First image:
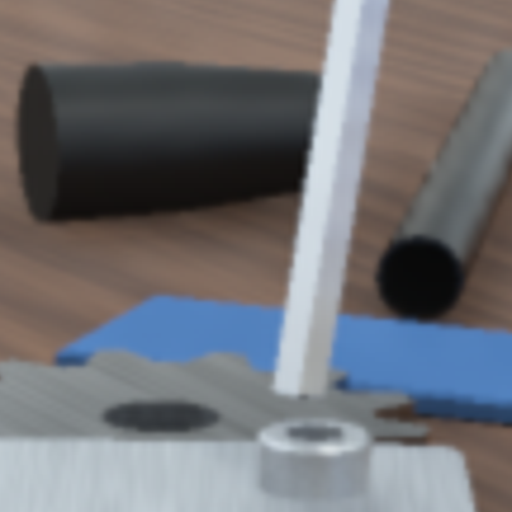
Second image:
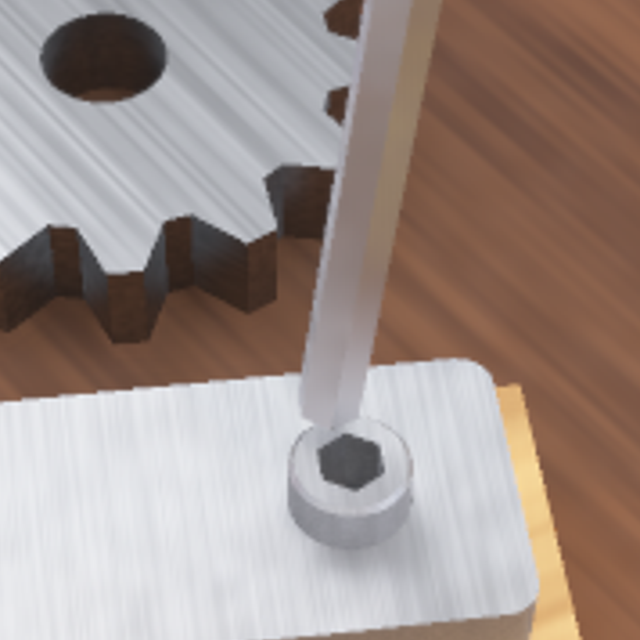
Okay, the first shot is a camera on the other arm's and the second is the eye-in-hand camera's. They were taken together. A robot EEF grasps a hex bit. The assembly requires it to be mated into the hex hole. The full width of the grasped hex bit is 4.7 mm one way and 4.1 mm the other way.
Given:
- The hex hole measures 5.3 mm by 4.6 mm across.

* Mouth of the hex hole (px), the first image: (315, 433)
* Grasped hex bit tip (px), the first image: (298, 394)
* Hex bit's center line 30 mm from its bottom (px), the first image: (357, 27)
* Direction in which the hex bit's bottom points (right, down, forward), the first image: [-0.15, 0.98, 0.13]
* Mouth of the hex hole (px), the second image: (350, 461)
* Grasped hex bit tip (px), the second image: (327, 410)
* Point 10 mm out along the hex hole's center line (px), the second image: (355, 369)
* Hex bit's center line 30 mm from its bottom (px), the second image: (396, 36)
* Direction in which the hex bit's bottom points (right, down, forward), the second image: [-0.14, 0.63, 0.77]
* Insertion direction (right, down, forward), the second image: [-0.02, 0.50, 0.86]
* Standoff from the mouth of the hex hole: 2 mm
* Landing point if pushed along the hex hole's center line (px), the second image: (326, 431)
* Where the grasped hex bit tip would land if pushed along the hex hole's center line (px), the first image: (297, 422)
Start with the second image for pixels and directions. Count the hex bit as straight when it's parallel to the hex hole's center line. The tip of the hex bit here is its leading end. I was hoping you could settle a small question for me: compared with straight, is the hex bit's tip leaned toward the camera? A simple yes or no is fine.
Yes
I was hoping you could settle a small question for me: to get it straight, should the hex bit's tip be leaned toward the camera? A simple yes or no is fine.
No
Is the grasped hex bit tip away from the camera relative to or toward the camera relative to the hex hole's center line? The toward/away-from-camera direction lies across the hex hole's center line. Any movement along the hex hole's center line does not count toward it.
Away
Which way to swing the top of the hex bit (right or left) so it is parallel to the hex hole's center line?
Left
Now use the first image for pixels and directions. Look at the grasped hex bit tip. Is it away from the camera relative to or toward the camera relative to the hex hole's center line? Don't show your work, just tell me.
Away
